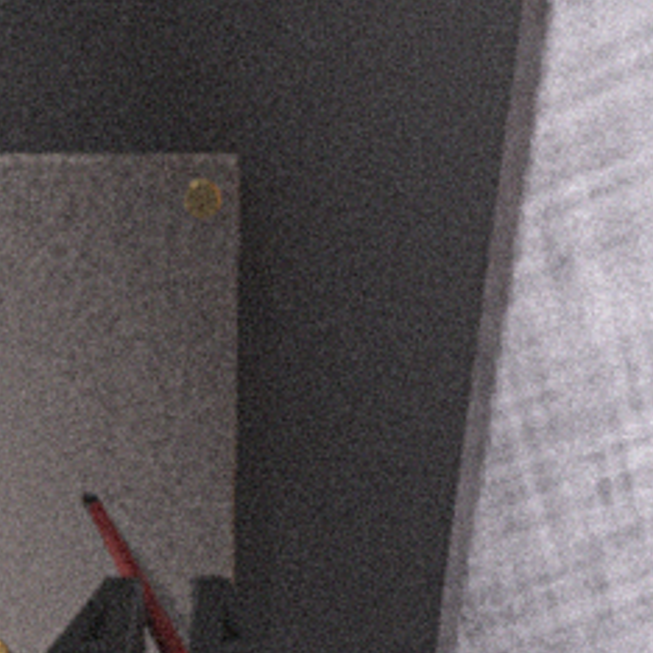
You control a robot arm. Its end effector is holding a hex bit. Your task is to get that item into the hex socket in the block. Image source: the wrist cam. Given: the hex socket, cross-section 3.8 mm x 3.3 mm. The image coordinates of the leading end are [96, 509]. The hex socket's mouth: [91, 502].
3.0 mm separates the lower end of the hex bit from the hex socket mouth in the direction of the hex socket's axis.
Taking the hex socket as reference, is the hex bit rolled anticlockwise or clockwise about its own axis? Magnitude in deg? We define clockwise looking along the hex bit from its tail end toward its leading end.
Can't tell exactly from this view: probably between 34° clockwise and 7° anticlockwise. A closer look or another angle would help.

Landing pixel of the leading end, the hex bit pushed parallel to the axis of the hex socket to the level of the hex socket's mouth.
[98, 503]

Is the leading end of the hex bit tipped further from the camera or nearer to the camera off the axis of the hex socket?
further

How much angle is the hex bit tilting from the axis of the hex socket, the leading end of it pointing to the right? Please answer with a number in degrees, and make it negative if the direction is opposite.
-8

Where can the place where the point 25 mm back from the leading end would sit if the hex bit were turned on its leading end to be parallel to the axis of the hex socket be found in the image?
[79, 571]

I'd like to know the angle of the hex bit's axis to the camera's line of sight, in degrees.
12
